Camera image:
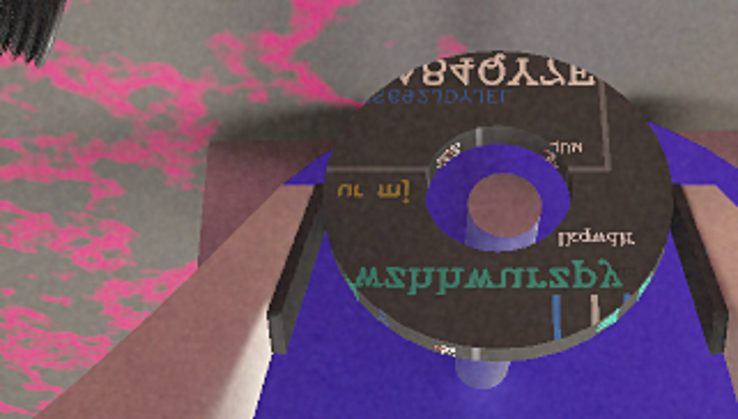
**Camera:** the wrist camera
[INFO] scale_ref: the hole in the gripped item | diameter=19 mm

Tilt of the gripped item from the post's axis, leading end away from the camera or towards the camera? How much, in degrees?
1° towards

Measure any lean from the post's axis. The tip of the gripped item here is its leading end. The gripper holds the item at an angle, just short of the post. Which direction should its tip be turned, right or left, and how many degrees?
Left, 4 degrees

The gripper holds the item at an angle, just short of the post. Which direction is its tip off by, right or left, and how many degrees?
Right, 4 degrees

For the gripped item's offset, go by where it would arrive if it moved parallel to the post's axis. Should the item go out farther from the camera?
Yes

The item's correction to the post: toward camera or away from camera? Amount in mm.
Away from camera, 1.6 mm.

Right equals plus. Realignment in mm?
1.0 mm

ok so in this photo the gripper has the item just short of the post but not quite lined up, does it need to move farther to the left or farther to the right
farther to the right
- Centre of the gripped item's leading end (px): (497, 203)
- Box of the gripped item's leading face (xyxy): [327, 71, 668, 360]
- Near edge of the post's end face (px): (500, 236)
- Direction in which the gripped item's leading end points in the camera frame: [0.01, 0.61, 0.80]
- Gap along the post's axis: 2.9 mm
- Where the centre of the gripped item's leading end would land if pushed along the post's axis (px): (496, 214)
